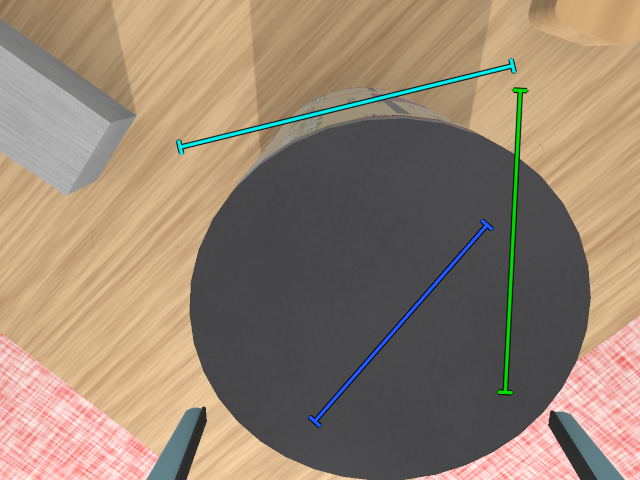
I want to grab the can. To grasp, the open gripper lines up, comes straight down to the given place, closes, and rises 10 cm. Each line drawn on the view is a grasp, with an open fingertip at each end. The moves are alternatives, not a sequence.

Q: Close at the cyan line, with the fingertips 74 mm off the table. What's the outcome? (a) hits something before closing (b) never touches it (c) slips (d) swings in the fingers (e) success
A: c

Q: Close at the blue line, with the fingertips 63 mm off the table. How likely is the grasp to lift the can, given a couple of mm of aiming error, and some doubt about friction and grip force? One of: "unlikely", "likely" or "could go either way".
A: unlikely
